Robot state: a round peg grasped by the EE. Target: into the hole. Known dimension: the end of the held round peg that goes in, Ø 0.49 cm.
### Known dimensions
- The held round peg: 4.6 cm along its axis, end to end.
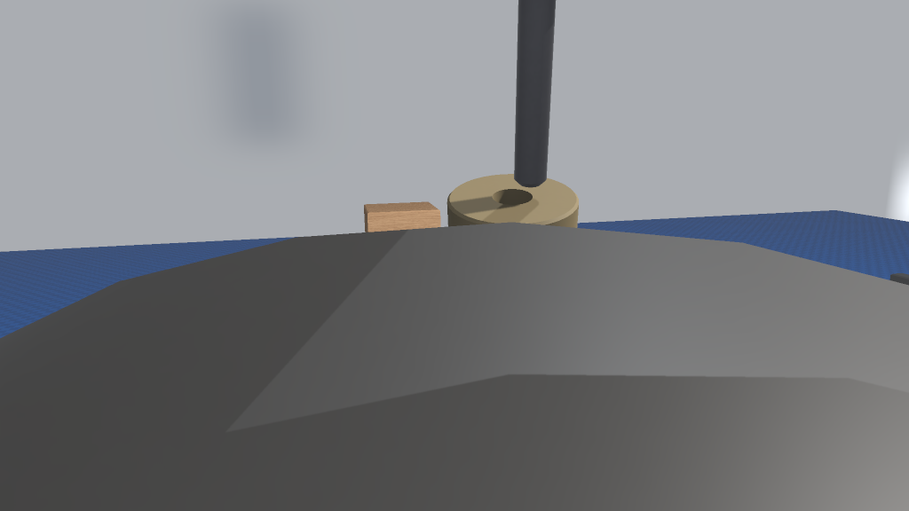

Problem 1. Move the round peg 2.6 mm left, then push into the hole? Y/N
Yes. It's already straight, so go ahead.

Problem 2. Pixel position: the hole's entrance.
(512, 196)

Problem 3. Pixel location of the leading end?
(530, 183)

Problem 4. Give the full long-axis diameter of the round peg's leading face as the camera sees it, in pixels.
21

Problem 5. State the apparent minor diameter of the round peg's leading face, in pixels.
8

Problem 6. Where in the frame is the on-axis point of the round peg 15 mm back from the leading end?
(533, 82)

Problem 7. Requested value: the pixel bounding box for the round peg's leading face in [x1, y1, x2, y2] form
[519, 179, 540, 187]

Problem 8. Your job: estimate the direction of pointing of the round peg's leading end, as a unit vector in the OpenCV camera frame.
[0.02, 0.88, 0.47]

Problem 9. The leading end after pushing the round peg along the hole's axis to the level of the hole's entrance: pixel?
(529, 197)

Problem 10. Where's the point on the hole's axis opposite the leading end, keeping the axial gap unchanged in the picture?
(512, 183)

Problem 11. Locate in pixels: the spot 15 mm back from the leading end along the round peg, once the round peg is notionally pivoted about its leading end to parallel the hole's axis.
(533, 82)

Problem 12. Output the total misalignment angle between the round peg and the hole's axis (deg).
0.8
